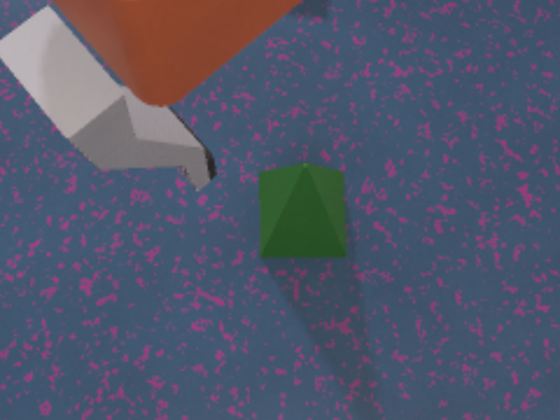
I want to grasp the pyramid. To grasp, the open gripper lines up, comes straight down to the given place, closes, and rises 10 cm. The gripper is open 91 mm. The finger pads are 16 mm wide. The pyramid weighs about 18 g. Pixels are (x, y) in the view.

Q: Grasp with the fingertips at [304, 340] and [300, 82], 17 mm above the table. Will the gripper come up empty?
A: No
